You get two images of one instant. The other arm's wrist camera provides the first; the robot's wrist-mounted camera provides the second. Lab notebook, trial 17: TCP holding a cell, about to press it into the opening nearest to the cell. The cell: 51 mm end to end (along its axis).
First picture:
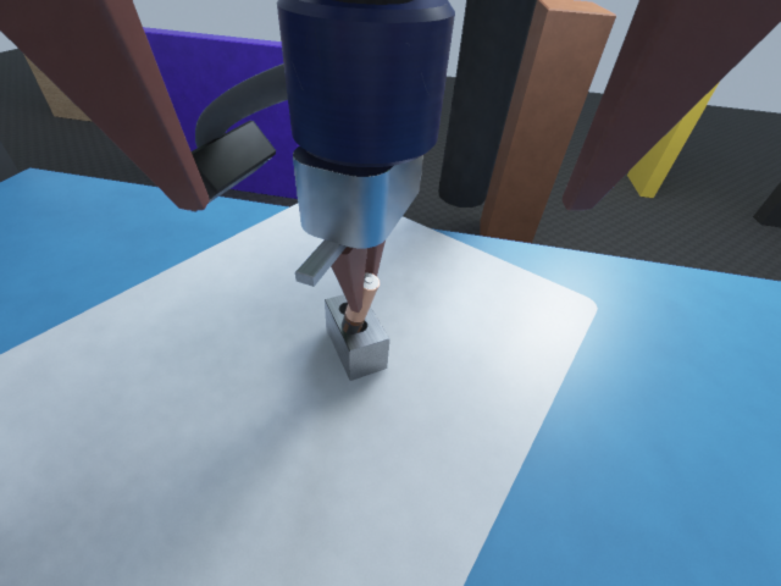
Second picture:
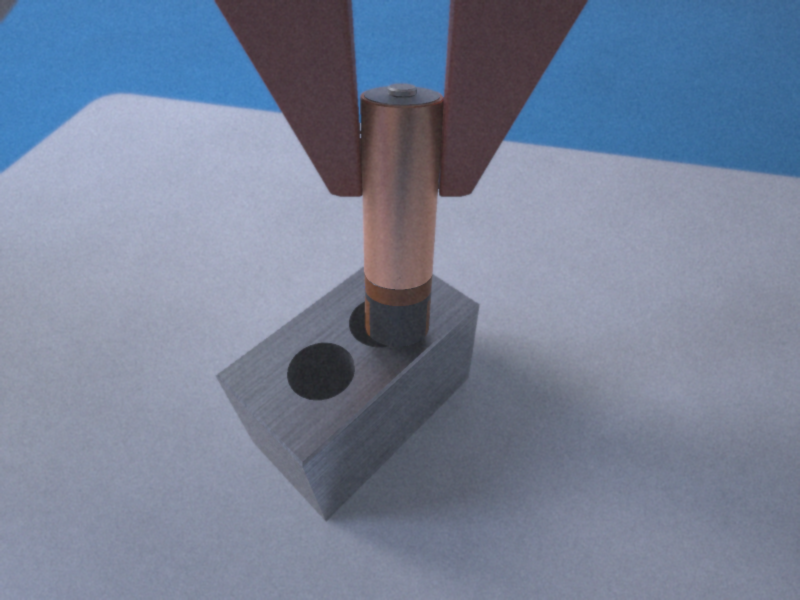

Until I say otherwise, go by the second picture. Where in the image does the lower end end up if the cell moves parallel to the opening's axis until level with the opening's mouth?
[397, 332]
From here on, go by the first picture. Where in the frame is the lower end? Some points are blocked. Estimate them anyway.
[351, 326]
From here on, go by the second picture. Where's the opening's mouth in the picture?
[380, 321]
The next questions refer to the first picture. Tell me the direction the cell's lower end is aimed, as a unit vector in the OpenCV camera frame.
[-0.28, 0.62, 0.74]
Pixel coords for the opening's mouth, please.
[357, 325]
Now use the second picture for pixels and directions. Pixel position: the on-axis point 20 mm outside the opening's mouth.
[375, 260]
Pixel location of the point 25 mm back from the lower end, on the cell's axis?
[399, 227]
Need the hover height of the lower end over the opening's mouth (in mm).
1.8 mm
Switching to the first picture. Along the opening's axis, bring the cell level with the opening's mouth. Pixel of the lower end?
[351, 327]
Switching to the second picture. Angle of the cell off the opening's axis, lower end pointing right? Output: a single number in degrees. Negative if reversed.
-3
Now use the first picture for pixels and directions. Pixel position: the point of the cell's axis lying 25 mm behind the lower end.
[359, 305]
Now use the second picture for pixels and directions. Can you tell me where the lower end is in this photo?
[397, 327]
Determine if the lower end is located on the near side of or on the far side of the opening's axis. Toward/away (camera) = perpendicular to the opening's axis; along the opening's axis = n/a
near side
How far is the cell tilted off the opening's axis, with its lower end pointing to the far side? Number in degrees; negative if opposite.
-15
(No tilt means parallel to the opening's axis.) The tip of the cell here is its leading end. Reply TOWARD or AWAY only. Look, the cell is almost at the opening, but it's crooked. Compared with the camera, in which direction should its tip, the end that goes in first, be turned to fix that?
AWAY
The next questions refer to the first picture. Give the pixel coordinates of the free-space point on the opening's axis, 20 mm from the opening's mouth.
[357, 305]
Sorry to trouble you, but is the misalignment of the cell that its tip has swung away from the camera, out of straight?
Yes
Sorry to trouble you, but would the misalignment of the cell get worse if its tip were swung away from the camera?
Yes
